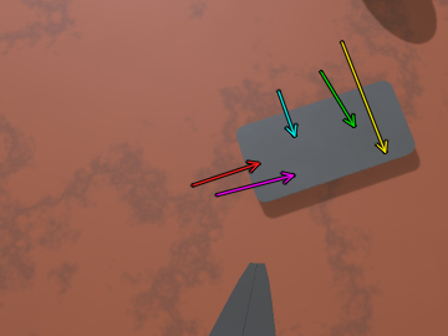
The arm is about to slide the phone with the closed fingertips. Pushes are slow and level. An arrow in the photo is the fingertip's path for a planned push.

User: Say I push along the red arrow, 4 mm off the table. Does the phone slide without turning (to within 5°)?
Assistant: Yes.
